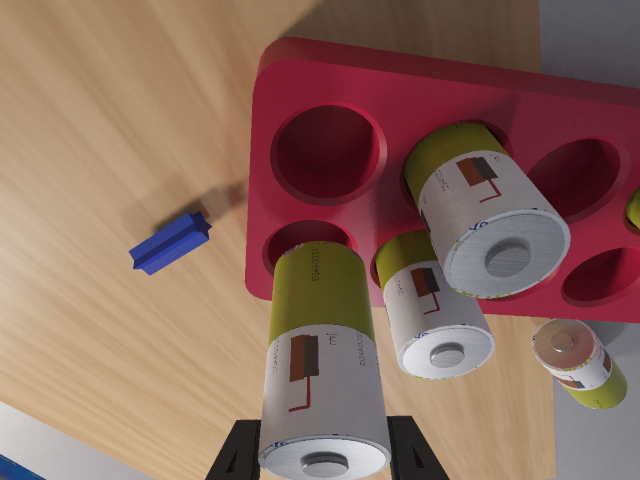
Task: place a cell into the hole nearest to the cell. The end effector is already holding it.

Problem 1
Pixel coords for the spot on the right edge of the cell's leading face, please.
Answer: (365, 271)
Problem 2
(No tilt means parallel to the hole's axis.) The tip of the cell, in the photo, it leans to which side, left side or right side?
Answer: right
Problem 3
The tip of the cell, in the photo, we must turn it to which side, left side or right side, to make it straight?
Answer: left
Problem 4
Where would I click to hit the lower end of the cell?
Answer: (320, 273)
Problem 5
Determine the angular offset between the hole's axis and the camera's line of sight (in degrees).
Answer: 43
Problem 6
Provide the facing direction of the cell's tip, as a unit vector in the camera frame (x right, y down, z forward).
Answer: [-0.02, -0.68, 0.74]
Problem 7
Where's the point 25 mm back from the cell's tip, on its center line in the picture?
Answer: (322, 349)
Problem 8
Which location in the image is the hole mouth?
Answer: (310, 256)
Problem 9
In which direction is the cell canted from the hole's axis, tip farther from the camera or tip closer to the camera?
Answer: closer
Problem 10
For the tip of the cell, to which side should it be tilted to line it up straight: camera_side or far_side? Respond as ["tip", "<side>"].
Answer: ["tip", "far_side"]
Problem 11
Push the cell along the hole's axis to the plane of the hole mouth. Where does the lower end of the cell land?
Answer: (317, 241)
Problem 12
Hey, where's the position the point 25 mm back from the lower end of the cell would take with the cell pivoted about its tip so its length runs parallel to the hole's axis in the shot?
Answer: (325, 347)
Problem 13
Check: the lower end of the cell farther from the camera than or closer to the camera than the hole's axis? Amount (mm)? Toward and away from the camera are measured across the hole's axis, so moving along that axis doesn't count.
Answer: 6.1 mm closer
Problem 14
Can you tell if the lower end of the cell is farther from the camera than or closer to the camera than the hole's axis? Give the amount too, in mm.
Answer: 6.1 mm closer
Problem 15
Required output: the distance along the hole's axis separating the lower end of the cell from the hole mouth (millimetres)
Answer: 13.7
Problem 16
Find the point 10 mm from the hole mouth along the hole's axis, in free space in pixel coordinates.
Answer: (311, 279)
